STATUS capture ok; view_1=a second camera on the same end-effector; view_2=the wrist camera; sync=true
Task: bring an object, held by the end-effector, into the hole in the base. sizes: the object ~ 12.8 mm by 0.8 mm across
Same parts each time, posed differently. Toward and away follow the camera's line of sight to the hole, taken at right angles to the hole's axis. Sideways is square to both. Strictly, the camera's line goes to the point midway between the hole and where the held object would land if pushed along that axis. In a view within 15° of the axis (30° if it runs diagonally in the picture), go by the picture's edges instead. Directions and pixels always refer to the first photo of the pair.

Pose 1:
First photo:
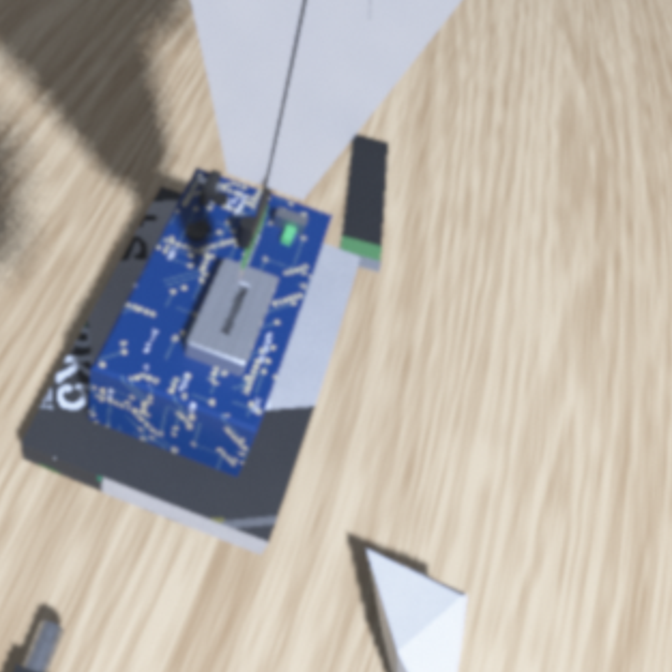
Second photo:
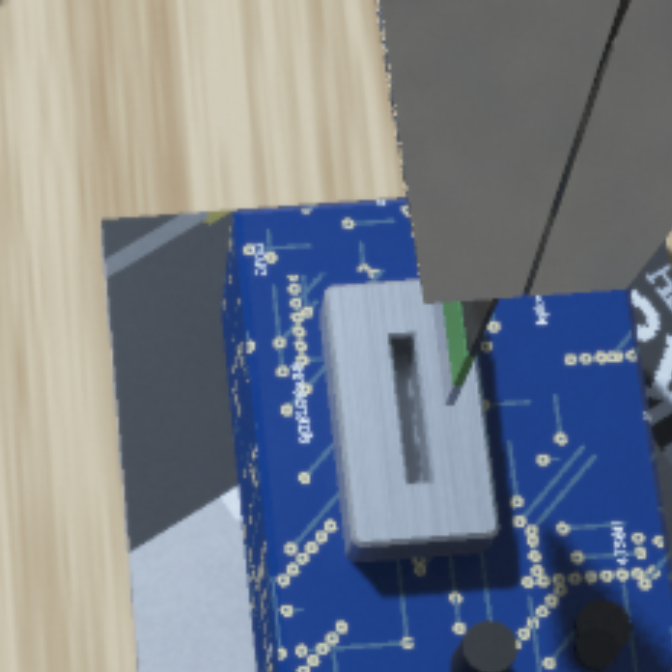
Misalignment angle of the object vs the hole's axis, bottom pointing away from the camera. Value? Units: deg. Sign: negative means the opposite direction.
0

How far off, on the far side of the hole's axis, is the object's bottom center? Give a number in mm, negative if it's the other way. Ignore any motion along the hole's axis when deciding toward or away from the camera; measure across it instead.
0.0

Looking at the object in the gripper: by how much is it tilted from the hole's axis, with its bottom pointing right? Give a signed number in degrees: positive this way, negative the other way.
0
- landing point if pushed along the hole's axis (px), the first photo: (234, 308)

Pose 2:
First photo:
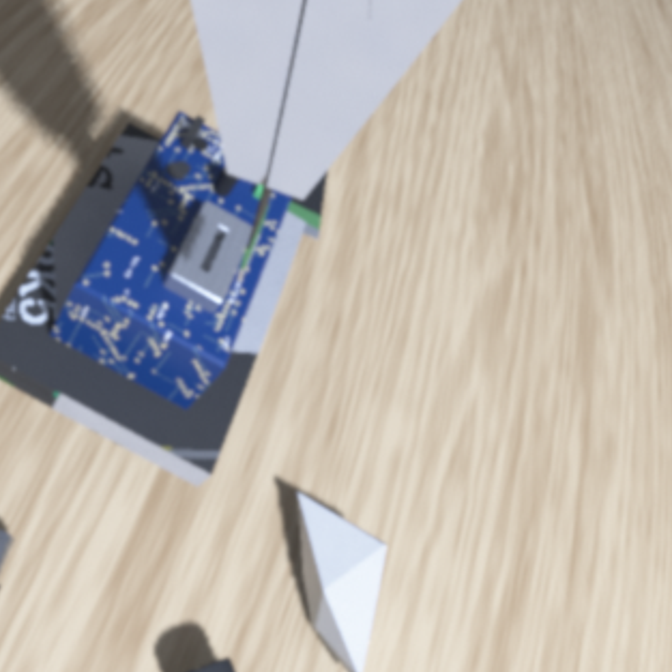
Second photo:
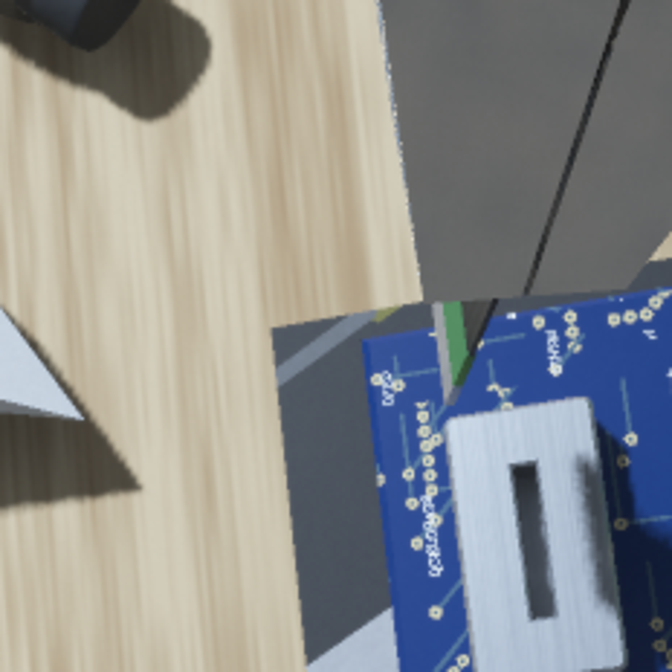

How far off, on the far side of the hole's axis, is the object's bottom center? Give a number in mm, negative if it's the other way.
-13.1

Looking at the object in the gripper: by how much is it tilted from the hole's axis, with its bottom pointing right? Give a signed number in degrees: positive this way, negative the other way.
14
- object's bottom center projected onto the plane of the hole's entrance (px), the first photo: (213, 303)

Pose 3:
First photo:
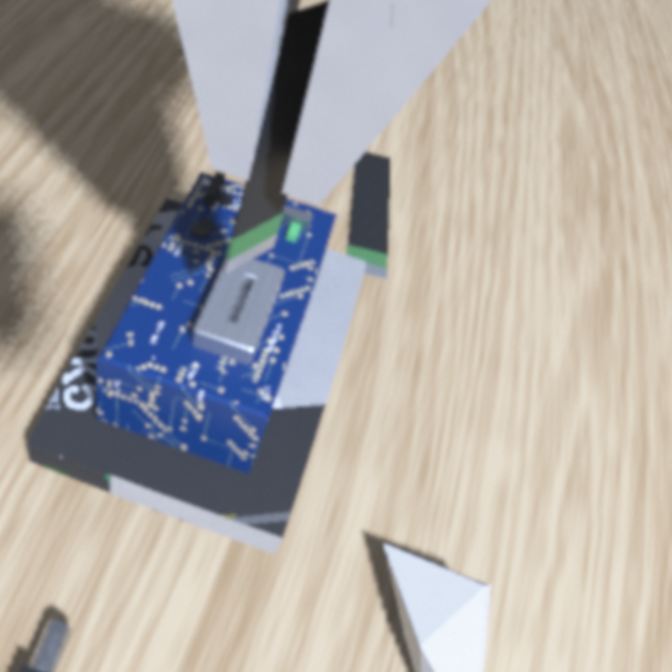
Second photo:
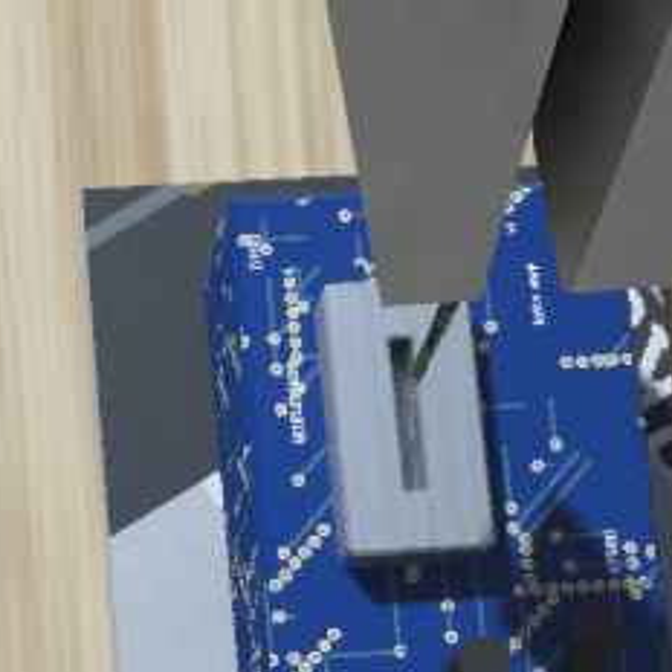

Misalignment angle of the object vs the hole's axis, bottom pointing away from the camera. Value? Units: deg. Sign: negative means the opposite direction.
4

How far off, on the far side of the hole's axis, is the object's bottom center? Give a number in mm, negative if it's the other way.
-2.4

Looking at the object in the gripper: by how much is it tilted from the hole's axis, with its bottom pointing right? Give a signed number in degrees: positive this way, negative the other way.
-2
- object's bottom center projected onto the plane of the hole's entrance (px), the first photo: (238, 305)
